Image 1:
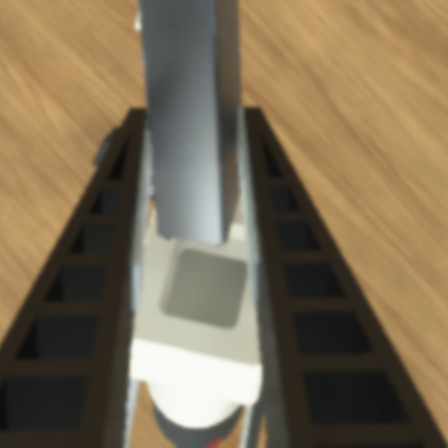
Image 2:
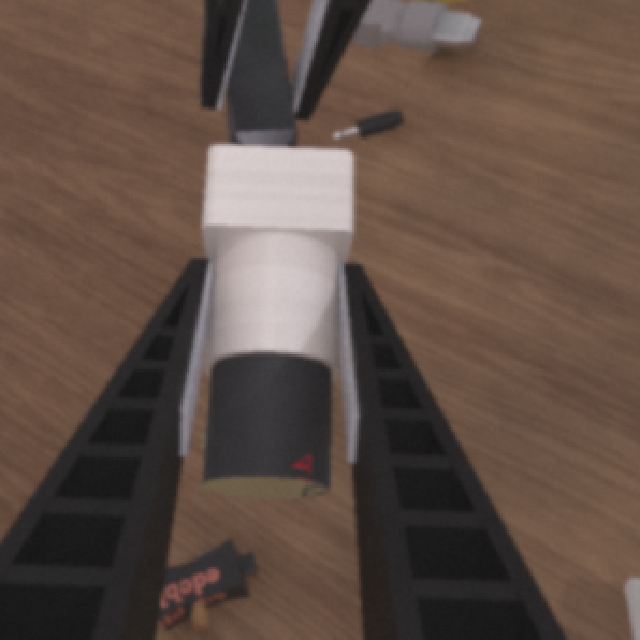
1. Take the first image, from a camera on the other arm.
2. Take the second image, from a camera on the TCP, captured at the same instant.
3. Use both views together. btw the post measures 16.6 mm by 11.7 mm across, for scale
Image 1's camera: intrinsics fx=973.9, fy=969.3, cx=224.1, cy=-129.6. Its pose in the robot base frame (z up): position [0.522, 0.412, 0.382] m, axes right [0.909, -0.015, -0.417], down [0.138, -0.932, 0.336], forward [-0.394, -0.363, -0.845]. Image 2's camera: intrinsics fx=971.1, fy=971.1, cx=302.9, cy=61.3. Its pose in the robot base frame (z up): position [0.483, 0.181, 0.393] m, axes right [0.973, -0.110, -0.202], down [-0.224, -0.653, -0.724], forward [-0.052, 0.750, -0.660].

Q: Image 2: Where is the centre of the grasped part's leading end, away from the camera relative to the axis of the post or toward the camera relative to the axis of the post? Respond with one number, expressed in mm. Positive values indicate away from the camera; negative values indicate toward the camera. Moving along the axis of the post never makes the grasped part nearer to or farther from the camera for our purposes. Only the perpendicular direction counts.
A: -5
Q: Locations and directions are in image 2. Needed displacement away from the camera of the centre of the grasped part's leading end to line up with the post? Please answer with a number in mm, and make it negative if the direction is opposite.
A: 5
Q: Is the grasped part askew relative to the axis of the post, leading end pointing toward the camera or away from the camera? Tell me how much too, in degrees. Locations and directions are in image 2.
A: toward, 14.8°
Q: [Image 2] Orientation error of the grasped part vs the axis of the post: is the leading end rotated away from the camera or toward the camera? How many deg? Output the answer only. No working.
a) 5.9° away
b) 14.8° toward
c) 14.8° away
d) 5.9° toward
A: b
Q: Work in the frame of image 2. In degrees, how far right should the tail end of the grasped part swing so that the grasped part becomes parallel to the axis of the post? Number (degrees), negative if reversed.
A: 9.1
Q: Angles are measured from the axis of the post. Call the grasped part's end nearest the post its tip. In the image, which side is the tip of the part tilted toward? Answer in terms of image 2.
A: Right
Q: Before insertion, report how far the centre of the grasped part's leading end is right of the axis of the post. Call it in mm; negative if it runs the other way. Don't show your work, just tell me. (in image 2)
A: 2
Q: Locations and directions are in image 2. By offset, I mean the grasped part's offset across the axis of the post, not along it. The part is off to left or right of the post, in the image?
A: Right
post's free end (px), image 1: (202, 213)
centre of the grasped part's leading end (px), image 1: (208, 269)
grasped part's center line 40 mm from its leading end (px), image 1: (200, 372)
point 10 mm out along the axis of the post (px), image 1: (205, 258)
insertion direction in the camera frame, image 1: [-0.03, -0.92, -0.40]
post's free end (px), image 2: (265, 170)
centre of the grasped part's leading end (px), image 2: (280, 182)
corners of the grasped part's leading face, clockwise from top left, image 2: (208, 143), (354, 149), (341, 216), (215, 211)
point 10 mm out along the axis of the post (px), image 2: (271, 215)
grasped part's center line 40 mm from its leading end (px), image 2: (269, 430)
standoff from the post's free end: 7 mm
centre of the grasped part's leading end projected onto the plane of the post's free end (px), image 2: (275, 151)
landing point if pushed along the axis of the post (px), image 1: (206, 236)
